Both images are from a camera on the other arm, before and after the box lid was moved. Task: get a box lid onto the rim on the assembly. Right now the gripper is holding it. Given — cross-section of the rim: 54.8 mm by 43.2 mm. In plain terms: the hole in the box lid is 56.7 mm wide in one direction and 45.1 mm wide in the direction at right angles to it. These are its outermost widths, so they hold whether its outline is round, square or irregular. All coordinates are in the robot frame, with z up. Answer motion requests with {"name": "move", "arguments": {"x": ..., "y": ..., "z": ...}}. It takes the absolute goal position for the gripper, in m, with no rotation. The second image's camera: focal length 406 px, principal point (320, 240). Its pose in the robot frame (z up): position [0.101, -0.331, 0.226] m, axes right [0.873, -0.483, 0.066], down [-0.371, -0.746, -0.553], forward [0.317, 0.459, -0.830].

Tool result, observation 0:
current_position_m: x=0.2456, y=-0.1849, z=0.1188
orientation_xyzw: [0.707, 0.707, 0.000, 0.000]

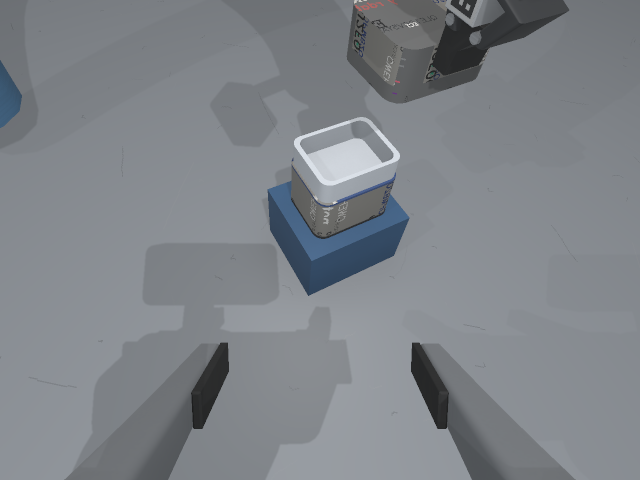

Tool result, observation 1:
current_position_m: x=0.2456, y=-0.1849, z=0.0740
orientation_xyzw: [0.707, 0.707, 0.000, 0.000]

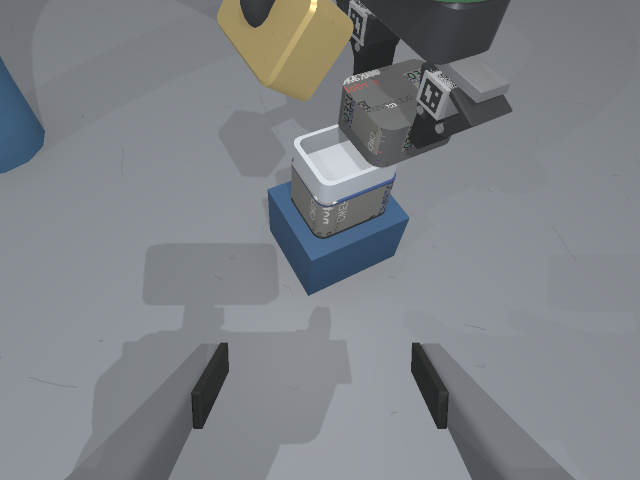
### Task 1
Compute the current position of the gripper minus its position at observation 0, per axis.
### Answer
x=0.0000, y=0.0000, z=-0.0448
